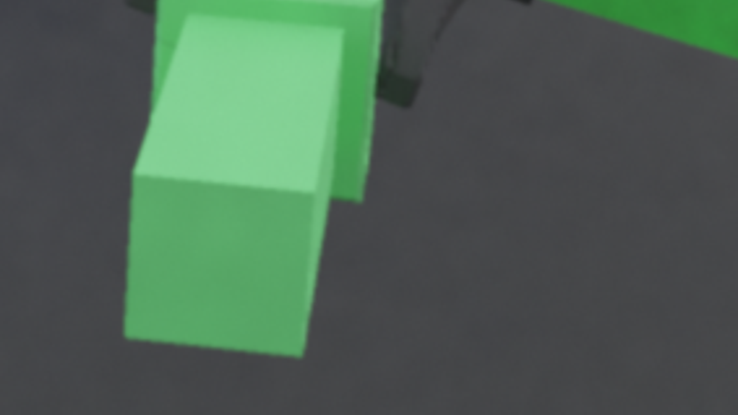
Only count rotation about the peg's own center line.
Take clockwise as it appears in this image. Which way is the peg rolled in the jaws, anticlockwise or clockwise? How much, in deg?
Anticlockwise, 15.7 degrees
